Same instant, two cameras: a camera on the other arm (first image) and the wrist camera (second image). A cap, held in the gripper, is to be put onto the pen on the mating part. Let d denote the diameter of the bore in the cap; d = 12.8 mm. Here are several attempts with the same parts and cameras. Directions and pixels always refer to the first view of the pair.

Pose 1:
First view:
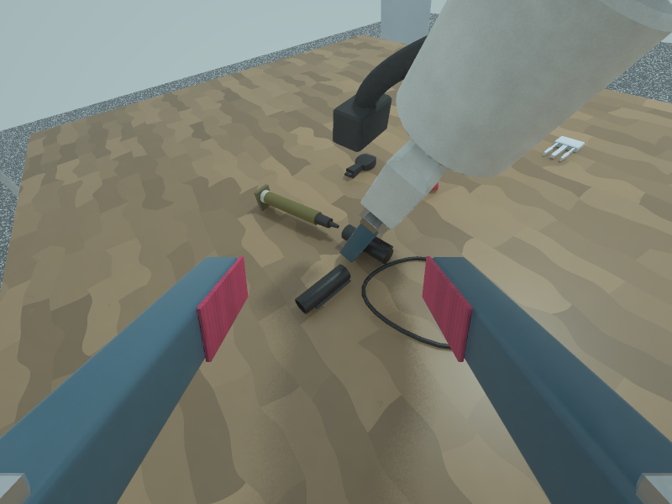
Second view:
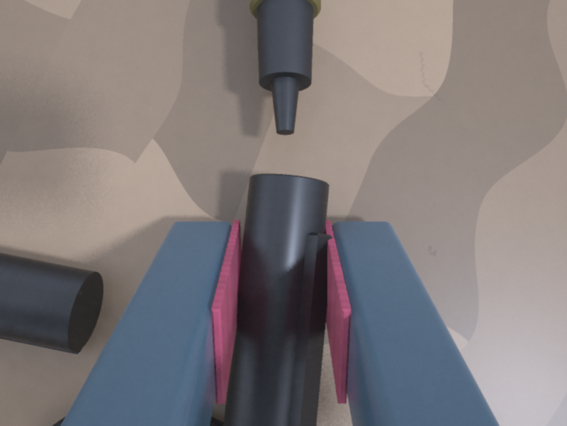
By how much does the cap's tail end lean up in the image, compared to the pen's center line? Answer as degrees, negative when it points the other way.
-7
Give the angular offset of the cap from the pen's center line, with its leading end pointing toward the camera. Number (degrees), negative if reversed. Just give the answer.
0
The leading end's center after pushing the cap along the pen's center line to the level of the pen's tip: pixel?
(339, 228)
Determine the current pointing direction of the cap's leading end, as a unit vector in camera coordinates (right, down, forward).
[-0.75, -0.49, 0.45]

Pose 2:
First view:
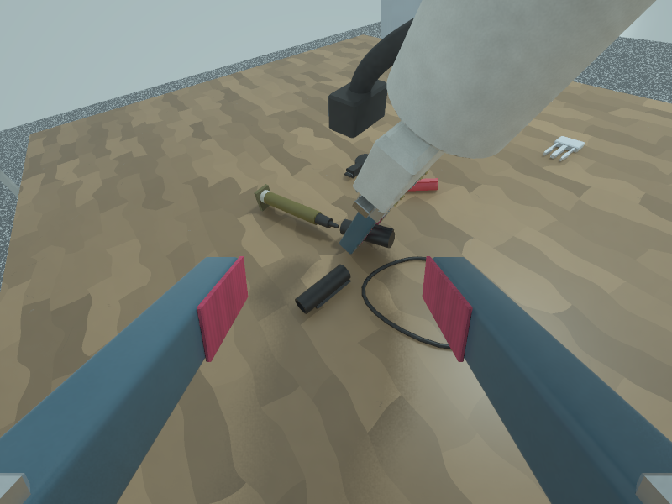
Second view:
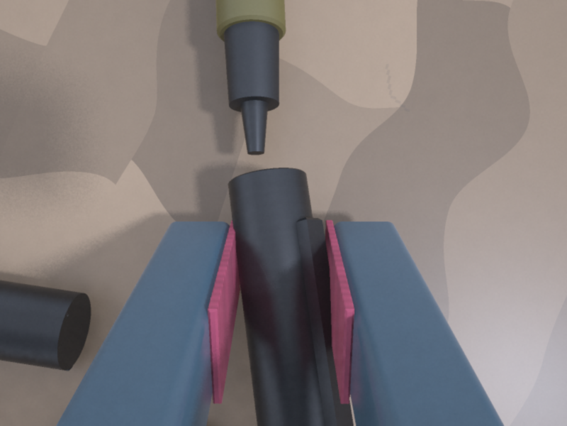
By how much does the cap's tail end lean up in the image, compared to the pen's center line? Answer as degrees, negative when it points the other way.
6
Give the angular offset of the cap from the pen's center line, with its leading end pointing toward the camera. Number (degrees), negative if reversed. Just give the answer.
1
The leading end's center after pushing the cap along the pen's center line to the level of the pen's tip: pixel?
(339, 224)
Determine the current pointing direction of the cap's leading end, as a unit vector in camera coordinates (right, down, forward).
[-0.85, -0.28, 0.45]

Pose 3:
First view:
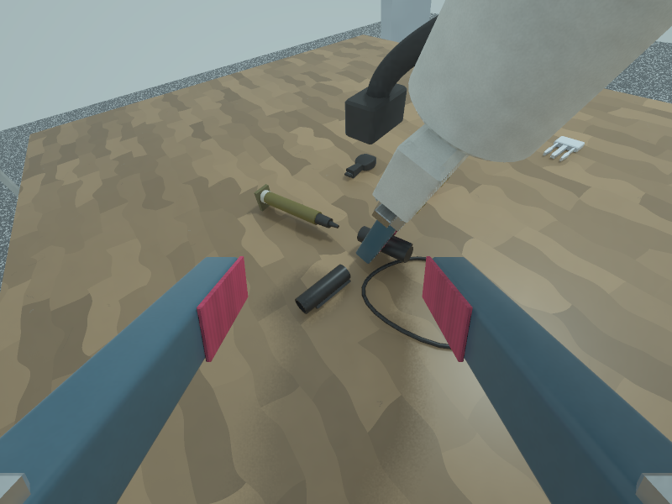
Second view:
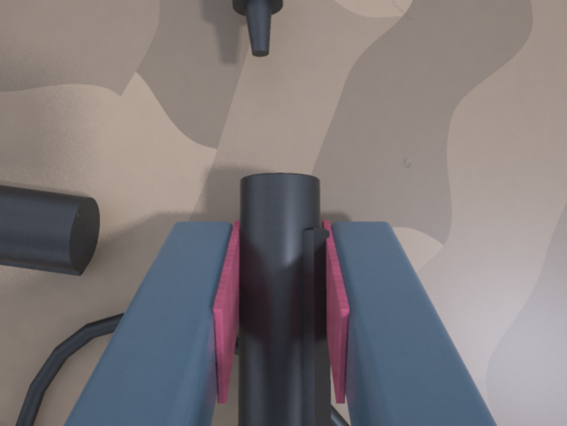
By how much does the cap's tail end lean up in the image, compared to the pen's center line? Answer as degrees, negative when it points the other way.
-2
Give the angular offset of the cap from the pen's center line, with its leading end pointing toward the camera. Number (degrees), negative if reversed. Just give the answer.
-3
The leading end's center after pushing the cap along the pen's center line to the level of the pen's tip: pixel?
(339, 224)
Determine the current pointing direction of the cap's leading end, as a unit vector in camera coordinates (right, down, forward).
[-0.77, -0.40, 0.50]

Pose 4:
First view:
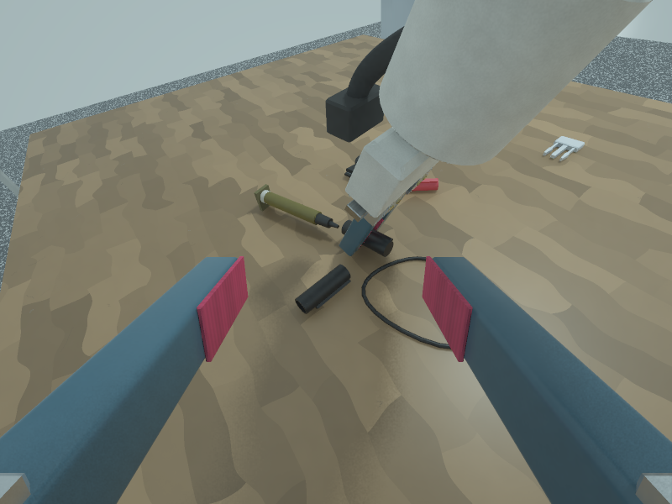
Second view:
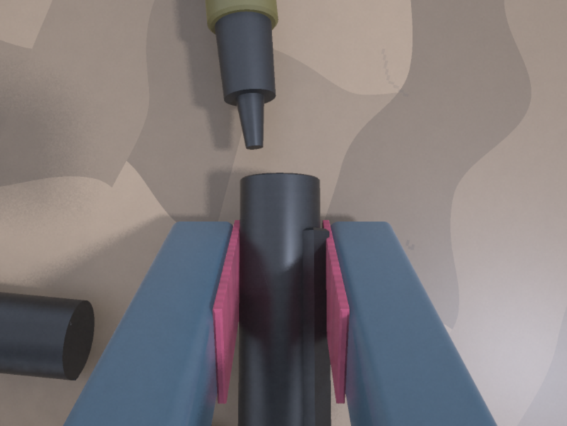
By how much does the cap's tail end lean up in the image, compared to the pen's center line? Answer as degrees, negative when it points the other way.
-5
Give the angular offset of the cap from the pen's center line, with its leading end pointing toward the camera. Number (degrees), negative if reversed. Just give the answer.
-3
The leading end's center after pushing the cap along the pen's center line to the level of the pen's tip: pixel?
(340, 224)
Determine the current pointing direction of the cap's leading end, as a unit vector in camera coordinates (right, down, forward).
[-0.74, -0.44, 0.50]

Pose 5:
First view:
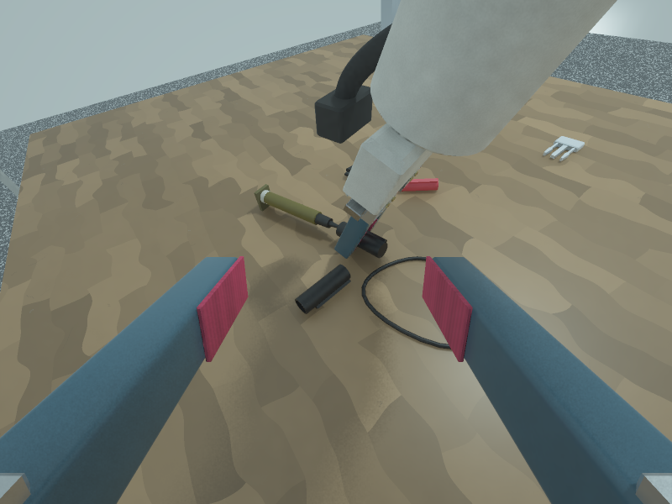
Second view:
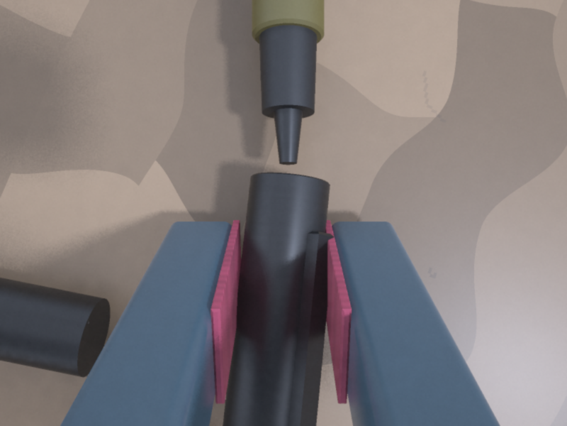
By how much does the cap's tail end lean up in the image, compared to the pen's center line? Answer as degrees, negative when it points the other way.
-4
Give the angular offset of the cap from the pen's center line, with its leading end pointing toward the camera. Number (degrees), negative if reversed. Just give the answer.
-4
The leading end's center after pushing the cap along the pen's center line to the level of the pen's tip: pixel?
(338, 227)
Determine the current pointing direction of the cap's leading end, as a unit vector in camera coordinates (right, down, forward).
[-0.74, -0.43, 0.52]
